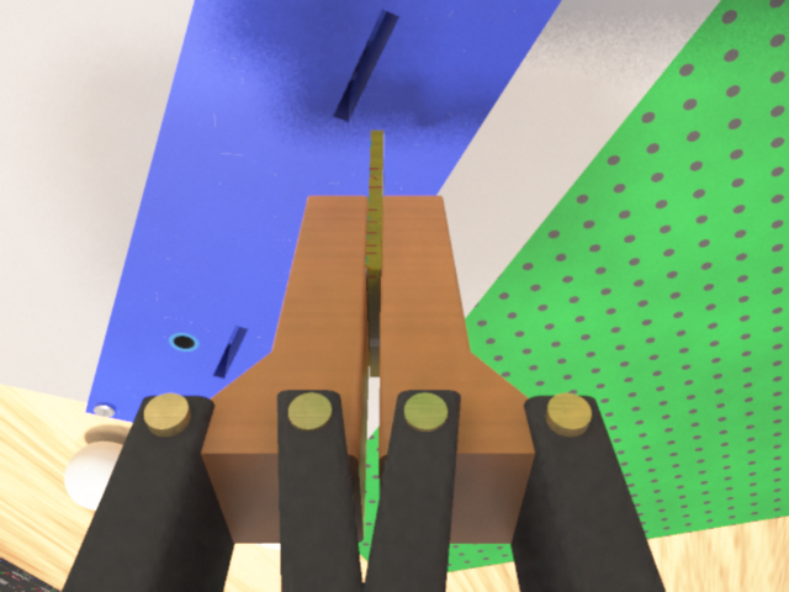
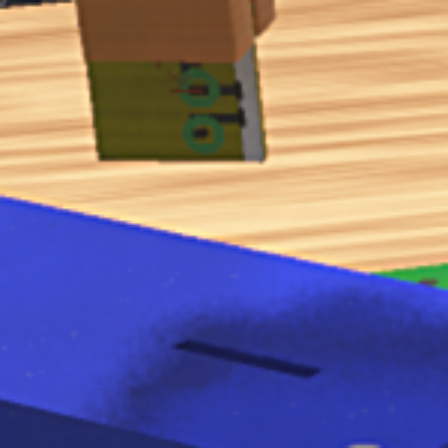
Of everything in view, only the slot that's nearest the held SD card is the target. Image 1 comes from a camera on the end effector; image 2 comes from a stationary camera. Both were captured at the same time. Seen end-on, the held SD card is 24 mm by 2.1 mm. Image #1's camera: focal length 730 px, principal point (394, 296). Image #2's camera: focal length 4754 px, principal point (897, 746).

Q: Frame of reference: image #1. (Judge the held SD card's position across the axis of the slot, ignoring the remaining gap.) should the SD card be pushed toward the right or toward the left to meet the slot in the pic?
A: toward the left
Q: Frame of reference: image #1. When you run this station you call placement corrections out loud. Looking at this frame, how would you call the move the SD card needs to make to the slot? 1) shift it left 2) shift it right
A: 1
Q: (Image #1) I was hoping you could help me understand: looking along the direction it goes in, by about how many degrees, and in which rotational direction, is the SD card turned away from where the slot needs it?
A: 25° counterclockwise
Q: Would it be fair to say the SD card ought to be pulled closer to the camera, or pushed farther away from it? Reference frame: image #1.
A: pulled
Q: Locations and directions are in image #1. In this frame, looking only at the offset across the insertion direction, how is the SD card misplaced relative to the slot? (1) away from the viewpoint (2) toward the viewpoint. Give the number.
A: 1
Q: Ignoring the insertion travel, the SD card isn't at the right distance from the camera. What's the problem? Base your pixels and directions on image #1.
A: It's too far from the camera.
